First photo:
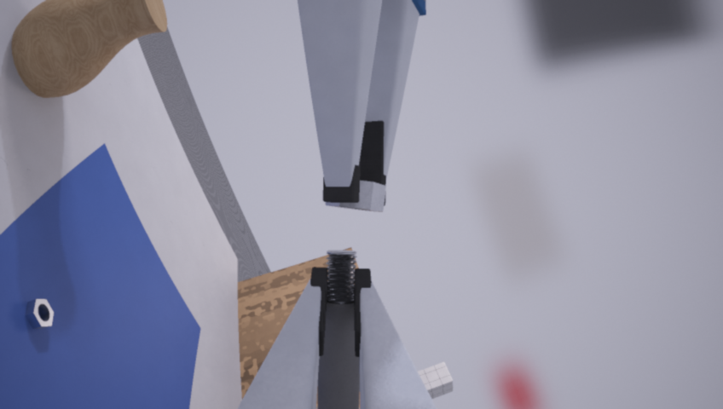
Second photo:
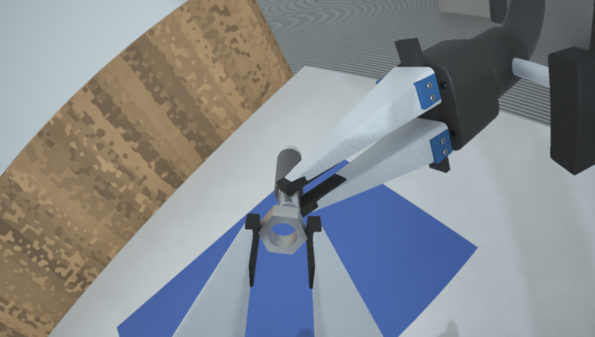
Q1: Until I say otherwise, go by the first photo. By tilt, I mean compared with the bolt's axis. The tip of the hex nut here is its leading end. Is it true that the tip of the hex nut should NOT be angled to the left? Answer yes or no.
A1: yes
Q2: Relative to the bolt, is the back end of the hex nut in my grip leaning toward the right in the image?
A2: Yes
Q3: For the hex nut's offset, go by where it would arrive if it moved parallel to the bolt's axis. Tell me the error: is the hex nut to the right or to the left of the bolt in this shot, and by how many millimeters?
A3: To the right, 4.2 millimeters
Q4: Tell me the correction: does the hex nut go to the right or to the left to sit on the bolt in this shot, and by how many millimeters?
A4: To the left, 4.2 millimeters
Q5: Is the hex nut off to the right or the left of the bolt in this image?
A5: The right
